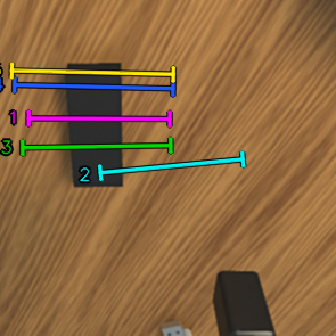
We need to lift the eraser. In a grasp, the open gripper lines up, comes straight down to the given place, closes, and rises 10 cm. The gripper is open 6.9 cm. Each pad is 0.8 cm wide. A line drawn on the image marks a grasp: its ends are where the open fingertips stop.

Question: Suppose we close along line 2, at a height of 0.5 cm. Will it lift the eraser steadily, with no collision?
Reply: No
